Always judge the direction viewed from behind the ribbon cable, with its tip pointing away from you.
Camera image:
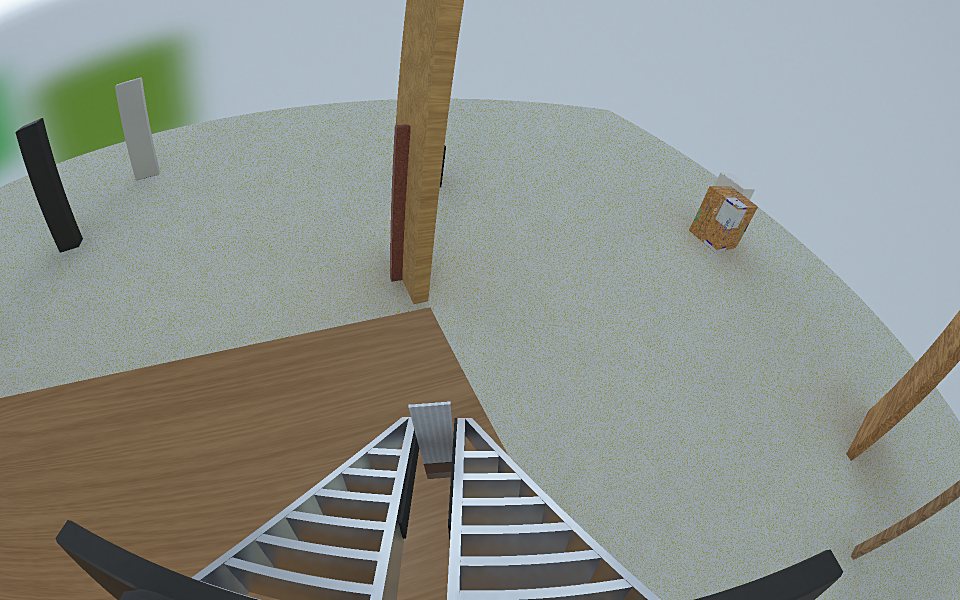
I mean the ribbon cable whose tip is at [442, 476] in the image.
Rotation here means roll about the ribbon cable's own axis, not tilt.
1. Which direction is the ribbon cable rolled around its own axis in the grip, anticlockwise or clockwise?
Anticlockwise
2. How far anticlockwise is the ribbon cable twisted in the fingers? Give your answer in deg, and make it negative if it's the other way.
7
